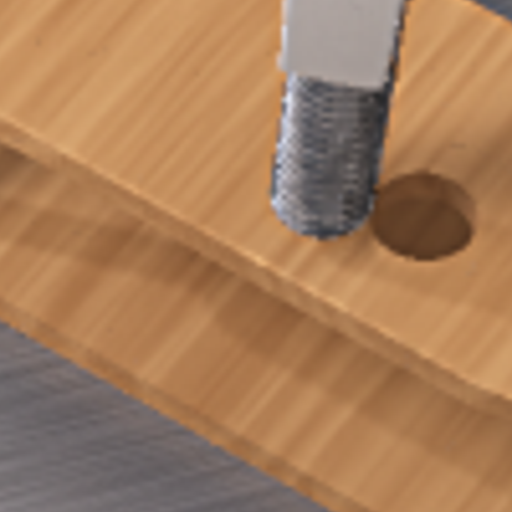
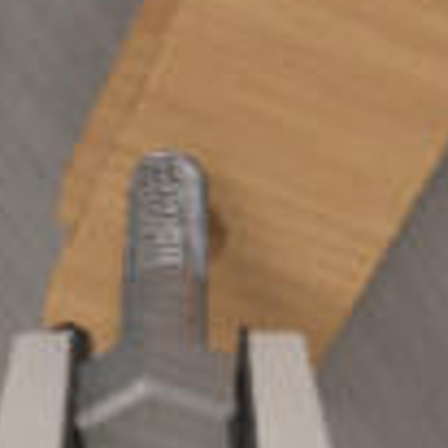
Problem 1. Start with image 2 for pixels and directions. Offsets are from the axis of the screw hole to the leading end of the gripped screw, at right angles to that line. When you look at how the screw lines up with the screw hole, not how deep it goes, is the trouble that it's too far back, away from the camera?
No

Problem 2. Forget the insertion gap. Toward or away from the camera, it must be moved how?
Away from the camera

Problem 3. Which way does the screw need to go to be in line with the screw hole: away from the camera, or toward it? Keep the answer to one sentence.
It needs to go away from the camera.

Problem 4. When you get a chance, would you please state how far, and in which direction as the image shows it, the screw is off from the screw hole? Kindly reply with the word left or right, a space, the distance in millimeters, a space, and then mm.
left 2.1 mm

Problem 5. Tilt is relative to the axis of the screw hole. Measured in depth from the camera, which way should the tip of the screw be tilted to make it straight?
Away from the camera

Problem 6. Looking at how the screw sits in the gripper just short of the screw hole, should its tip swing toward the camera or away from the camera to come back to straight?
Its tip should swing 3° away from the camera.

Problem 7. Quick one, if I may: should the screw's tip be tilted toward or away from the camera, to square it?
Away
